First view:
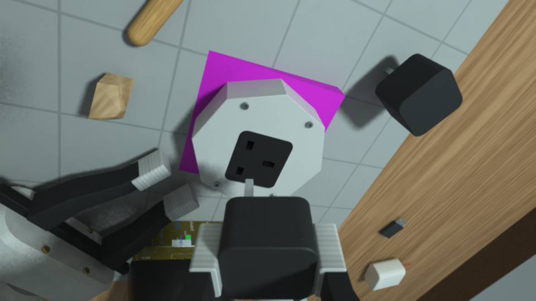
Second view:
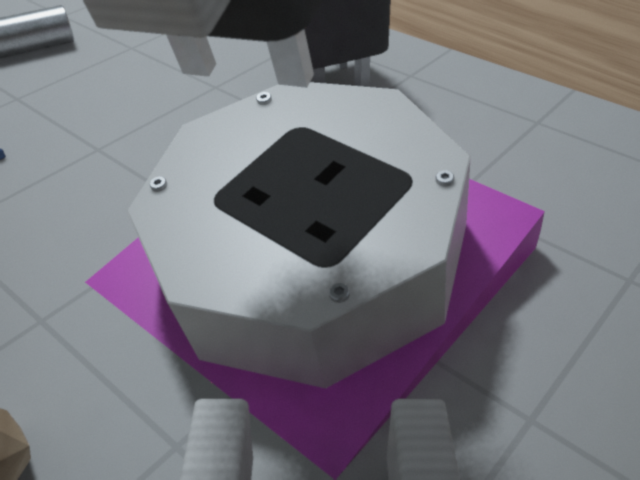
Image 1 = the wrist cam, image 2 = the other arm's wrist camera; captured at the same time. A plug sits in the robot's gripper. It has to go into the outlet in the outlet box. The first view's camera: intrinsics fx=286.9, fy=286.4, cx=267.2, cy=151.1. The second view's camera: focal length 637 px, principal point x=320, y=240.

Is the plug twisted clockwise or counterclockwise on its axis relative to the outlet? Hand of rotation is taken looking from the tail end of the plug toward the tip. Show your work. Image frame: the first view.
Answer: Across its tip, its midline runs from x=246, y=197 to x=288, y=197
Matched to the outlet, that would run from x=247, y=192 to x=287, y=203
So it's rolled about 21° counterclockwise
Answer: Counterclockwise
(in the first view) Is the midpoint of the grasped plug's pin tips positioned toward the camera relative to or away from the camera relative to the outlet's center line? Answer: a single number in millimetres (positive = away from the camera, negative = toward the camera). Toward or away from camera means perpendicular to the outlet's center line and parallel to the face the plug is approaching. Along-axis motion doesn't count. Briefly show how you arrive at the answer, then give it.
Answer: The first view: tip at x=267, y=197, outlet at x=258, y=161
The second view: tip at x=263, y=45, outlet at x=311, y=190
Let g be the gap along the axis, d the offset away from the first view's camera, and s the offset to the right in the first view
s ≈ 2.8 mm
In the first view it looks 20.4 mm out along the axis: 0.6 g + 0.8 d - 0.01 s = 20.4
In the second view it looks 32.4 mm out along the axis: 0.71 g - 0.27 d + 0.65 s = 32.4
Solving: g = 41.1 mm, d = -5.3 mm
Answer: -5.3
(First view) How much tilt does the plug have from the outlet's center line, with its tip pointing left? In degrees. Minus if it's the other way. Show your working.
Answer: Tip at x=267, y=197
30 mm back along its center line: x=267, y=243
If it were straight, that would be at x=274, y=243
The difference has a component of 6.7 px left
At about 2.16 px/mm, that's 6.7 / 2.16 = 3.1 mm
Its tail end leans asin(3.1 / 30) = 6° that way, so its tip points right
Answer: -6
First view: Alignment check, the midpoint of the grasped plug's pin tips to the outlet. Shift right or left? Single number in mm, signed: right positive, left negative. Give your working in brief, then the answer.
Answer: Tip at x=267, y=197, outlet at x=258, y=161
Gap along the axis ≈ 41.0 mm
Pushed straight in, it lands at x=261, y=154
Its miss has a component of 4.1 px right
Scale that way ≈ 1.49 px/mm
Offset = 4.1 / 1.49 = 2.8 mm
Answer: -2.8
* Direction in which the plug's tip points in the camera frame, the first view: [0.00, -0.58, 0.81]
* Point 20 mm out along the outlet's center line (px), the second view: x=299, y=130
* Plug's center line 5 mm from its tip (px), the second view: x=258, y=26
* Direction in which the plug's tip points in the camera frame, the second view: [0.16, 0.56, 0.82]
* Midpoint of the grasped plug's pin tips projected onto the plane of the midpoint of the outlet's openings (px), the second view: x=294, y=181
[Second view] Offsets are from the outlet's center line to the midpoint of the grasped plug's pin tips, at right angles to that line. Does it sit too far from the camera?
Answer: Yes.
